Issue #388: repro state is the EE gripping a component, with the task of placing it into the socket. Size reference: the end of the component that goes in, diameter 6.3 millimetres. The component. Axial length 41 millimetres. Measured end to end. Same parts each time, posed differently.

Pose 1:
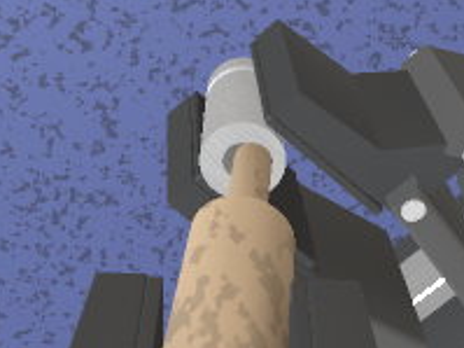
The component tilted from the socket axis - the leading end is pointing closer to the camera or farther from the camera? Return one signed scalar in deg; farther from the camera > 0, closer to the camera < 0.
-4.6
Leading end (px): (253, 158)

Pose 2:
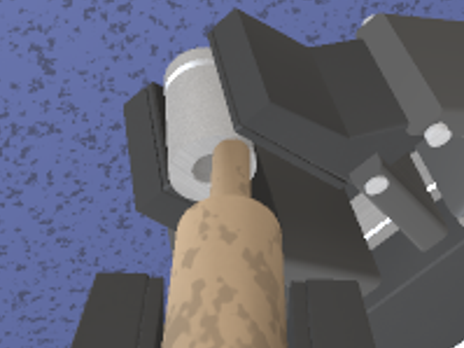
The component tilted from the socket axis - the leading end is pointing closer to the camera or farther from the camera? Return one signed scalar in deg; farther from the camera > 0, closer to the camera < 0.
6.3
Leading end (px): (232, 153)

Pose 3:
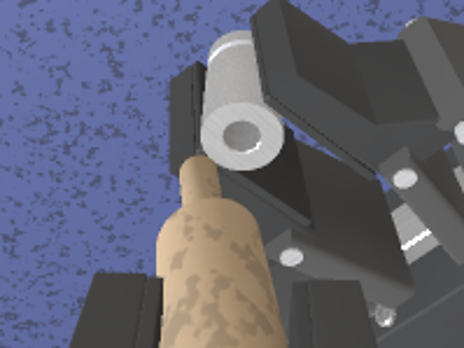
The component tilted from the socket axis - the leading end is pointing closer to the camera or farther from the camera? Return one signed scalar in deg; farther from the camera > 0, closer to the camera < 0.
8.3
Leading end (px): (198, 171)

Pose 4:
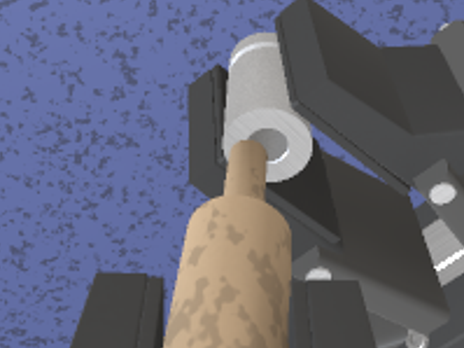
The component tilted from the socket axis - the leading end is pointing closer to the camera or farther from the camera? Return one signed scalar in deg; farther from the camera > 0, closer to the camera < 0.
0.1
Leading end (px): (248, 154)
